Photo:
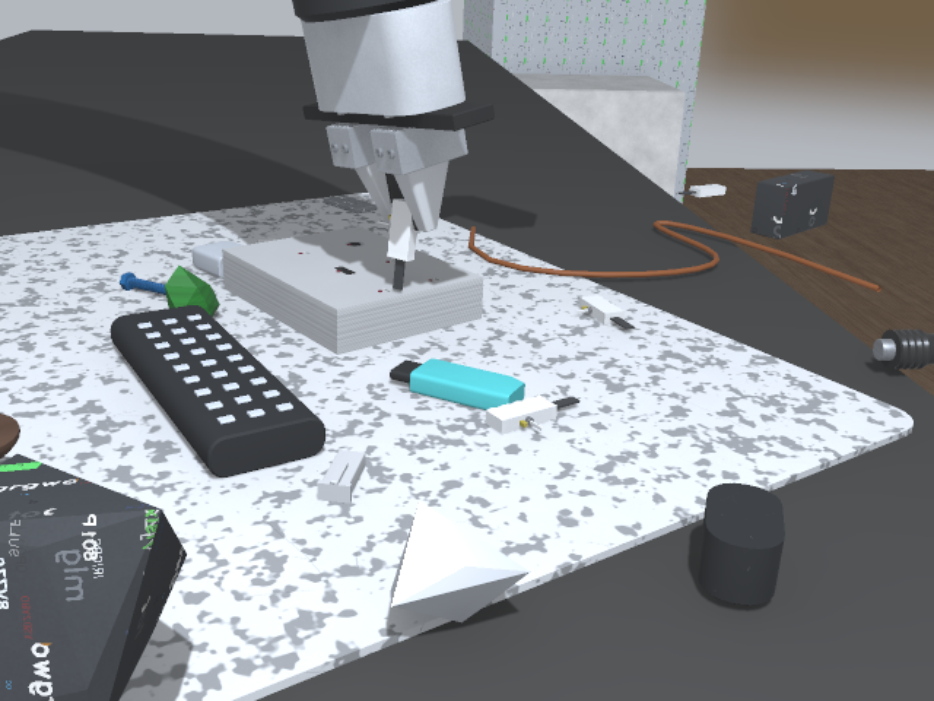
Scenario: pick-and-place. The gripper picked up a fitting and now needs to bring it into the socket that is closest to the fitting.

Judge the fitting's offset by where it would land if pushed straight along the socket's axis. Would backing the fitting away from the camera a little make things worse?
No

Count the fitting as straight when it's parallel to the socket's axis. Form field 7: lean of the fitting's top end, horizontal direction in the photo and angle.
Right, 5°

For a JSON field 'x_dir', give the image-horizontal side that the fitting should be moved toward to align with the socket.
left

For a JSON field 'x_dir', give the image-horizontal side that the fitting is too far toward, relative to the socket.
right
